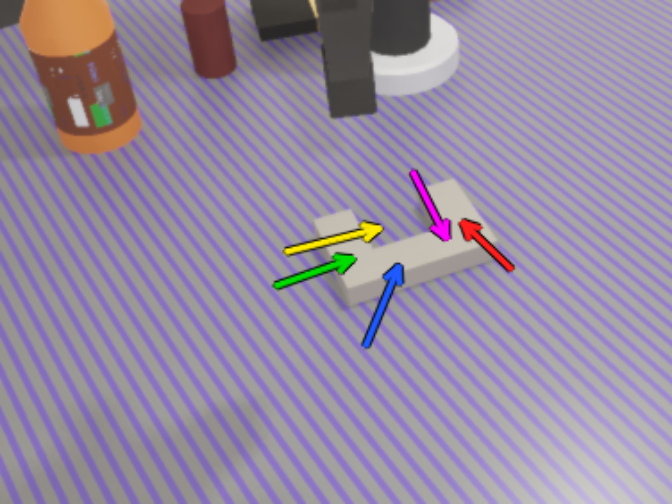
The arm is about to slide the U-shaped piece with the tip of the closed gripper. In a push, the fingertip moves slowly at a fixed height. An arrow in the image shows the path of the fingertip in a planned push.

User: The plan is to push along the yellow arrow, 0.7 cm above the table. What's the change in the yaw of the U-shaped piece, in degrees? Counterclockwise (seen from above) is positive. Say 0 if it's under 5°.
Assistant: -22

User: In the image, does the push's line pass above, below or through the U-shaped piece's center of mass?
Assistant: Above it

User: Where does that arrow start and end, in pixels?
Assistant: From (286, 251) to (378, 228)
